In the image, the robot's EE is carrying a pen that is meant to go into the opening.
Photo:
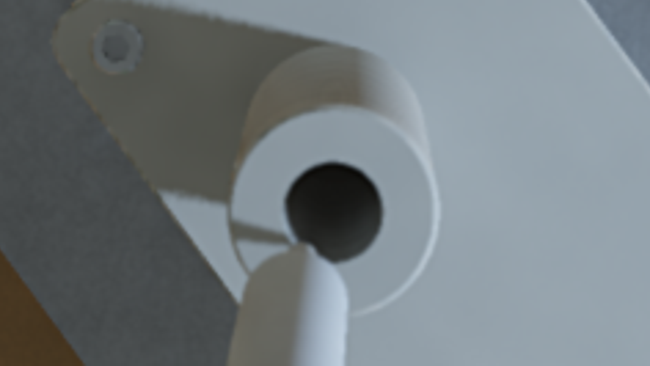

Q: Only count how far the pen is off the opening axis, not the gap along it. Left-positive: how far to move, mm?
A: -2.4 mm

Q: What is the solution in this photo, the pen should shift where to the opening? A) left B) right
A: B

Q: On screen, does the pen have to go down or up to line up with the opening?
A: Up

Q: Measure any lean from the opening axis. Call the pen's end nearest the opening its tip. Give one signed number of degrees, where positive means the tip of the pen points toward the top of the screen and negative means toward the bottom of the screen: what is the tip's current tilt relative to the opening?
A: 2

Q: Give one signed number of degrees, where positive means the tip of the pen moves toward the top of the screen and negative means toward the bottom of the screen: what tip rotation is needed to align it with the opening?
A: -2
